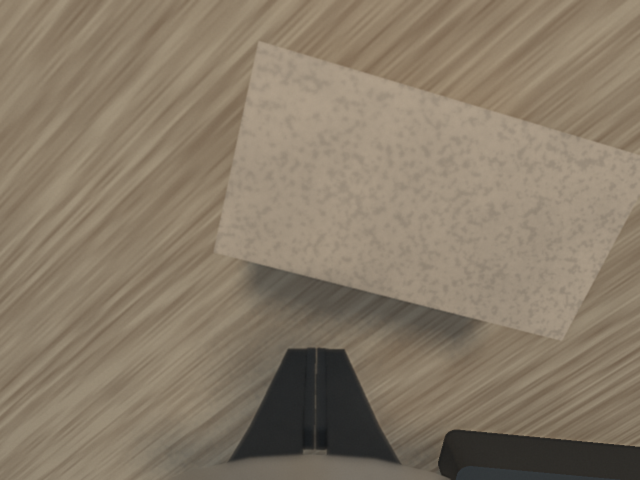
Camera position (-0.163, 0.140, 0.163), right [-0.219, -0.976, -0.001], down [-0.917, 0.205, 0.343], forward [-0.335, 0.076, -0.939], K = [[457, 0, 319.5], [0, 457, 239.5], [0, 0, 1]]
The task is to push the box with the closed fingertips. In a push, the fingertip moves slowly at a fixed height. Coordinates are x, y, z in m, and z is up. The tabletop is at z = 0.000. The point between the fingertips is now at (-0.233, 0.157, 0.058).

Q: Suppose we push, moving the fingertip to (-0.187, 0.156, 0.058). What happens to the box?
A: It slides, and turns clockwise by about 25° (seen from above).

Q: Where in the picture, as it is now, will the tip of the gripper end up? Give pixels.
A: (277, 195)

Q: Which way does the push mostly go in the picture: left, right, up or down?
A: up

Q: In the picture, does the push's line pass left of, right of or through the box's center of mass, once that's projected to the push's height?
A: Left of it

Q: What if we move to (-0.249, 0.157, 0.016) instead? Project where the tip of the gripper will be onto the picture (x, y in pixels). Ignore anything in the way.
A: (326, 325)
